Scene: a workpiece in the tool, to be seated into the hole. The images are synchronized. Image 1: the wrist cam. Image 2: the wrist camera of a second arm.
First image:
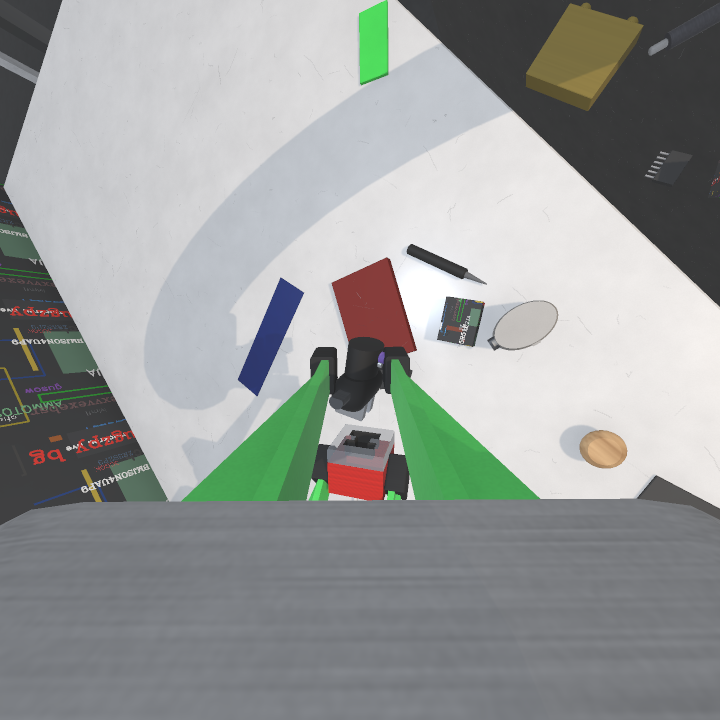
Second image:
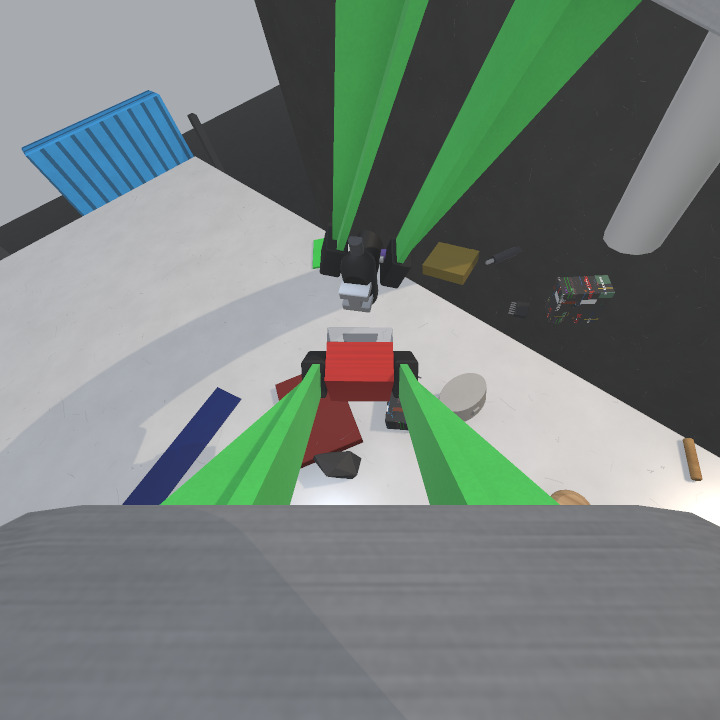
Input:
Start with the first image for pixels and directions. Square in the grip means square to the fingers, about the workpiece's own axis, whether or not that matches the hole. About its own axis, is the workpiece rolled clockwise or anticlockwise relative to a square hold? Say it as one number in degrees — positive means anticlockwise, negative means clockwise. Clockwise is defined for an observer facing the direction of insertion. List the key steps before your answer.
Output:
Across its leading end, its midline runs from [341, 406] to [366, 415]
Square in the fingers, that would run from [340, 408] to [367, 412]
So it's rolled about 23° clockwise
Answer: -23
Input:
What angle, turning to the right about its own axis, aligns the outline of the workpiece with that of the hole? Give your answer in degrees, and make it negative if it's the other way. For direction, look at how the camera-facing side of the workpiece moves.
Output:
5
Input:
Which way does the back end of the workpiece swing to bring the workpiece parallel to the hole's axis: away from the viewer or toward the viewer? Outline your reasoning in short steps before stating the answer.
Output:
If it were straight, the workpiece would be seen about 65° from end-on
It's seen about 60° from end-on
Its back end leans 65 - 60 = 5° toward the viewer, so its leading end points away from the viewer
Answer: away
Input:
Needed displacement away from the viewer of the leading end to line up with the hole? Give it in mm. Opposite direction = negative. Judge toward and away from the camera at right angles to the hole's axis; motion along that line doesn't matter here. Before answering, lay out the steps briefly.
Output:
The first image: leading end at [353, 410], hole at [362, 439]
The second image: leading end at [354, 303], hole at [360, 341]
Let g be the gap along the axis, d the offset away from the first image's camera, and s the offset to the right in the first image
s ≈ -4.1 mm
In the first image it looks 12.8 mm out along the axis: 0.87 g + 0.5 d + 0.01 s = 12.8
In the second image it looks 17.2 mm out along the axis: 0.89 g - 0.44 d - 0.13 s = 17.2
Solving: g = 16.9 mm, d = -3.7 mm
Answer: 3.7
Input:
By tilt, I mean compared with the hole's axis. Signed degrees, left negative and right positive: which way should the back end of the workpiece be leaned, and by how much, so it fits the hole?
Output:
-10°
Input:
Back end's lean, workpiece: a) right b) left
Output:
a
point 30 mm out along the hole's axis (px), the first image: [362, 381]
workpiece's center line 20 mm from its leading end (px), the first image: [361, 371]
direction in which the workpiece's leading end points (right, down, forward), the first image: [-0.17, 0.91, 0.38]
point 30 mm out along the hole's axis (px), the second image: [361, 286]
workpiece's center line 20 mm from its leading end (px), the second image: [363, 268]
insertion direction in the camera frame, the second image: [-0.01, 0.92, -0.39]
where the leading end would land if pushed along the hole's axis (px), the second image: [353, 336]
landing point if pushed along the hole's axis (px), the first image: [354, 443]
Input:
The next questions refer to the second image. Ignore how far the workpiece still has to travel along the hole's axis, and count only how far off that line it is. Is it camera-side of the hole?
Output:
Yes.
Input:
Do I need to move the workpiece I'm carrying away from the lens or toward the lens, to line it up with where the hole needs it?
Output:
I need to move it away from the lens.
